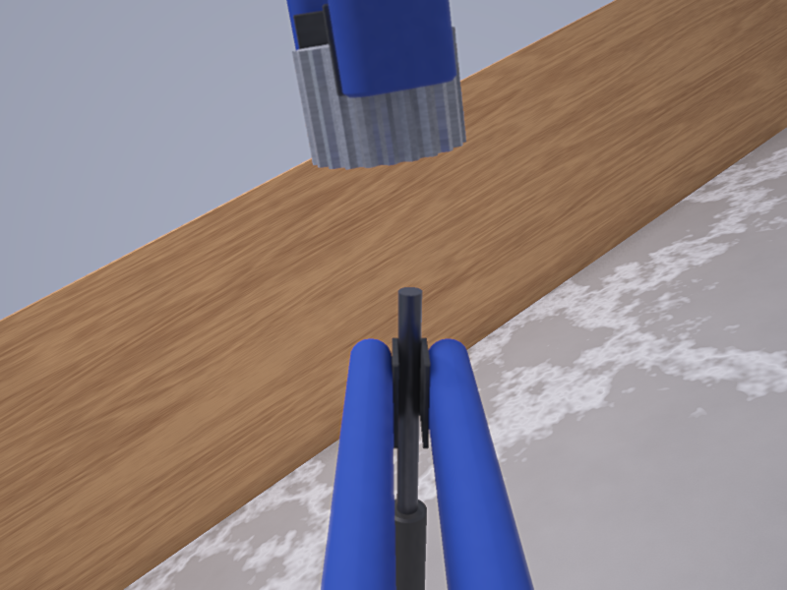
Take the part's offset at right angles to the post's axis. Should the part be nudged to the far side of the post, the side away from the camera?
No
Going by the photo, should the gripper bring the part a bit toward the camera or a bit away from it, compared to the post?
A bit toward the camera, 4.0 mm.
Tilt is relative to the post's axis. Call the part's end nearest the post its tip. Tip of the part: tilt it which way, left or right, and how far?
8° to the left
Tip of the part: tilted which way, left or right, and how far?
8° to the right
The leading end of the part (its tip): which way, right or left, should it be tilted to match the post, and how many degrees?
Left, 8°
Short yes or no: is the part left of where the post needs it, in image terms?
Yes
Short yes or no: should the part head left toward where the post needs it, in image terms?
No
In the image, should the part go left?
No
